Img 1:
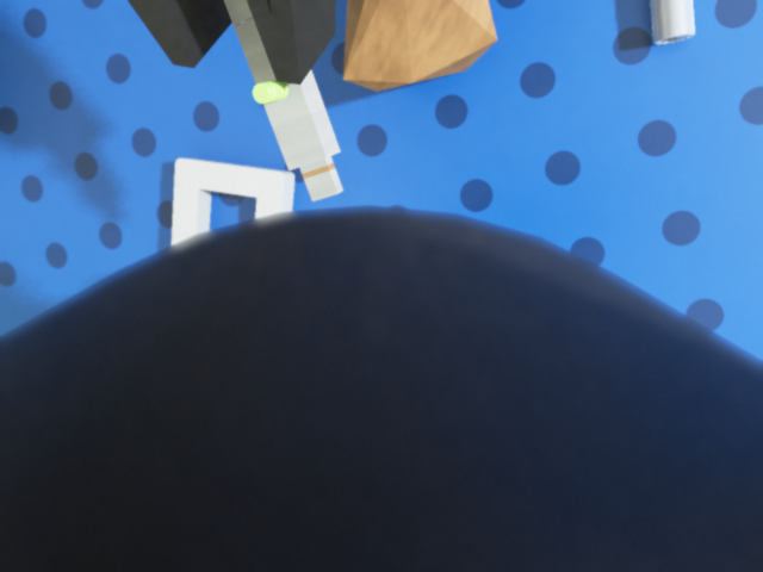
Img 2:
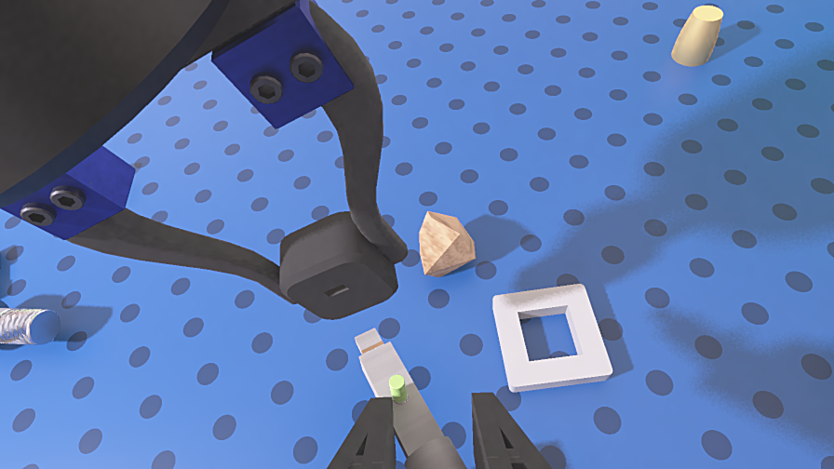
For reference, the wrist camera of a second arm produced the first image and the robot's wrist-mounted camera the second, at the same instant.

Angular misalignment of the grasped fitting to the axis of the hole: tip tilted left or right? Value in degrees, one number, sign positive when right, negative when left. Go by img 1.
19.9
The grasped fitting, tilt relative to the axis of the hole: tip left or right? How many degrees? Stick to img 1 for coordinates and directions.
Right, 19.9 deg
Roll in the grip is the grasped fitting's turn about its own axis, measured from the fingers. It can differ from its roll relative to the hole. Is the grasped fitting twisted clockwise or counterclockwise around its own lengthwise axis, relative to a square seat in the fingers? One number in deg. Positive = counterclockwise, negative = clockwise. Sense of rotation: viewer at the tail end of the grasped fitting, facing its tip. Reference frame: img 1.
1.4
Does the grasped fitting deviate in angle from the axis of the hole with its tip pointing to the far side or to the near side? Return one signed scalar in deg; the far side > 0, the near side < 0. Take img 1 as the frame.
0.9
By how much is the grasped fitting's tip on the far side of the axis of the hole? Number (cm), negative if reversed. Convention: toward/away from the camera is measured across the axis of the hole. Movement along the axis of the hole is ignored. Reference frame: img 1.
-0.16
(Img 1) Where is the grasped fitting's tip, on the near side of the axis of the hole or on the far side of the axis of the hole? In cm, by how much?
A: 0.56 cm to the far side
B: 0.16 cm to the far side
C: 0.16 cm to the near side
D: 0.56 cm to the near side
C
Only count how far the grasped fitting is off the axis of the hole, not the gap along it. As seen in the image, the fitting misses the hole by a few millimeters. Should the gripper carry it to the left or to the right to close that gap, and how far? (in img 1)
To the right, 8.2 mm
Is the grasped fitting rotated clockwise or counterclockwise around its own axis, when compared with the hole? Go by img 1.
Clockwise
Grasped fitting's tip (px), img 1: (327, 196)
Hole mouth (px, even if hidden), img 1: (371, 285)
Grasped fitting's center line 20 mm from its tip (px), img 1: (287, 88)
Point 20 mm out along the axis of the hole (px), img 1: (372, 180)
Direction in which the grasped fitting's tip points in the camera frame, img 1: [0.33, 0.91, 0.25]
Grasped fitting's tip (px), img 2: (365, 335)
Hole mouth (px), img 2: (336, 290)
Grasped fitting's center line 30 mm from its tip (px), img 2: (422, 442)
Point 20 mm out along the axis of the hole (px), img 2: (342, 358)
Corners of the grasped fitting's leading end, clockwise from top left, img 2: (354, 337), (374, 327), (376, 333), (355, 342)
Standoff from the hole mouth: 1.72 cm
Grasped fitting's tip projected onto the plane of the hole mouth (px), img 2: (358, 277)
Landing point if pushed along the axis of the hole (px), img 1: (328, 287)
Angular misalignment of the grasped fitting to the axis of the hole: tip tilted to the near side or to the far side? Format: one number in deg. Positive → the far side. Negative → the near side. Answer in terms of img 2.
11.0
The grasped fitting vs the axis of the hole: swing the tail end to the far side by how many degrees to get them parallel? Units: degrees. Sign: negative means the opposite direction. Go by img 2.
11.0
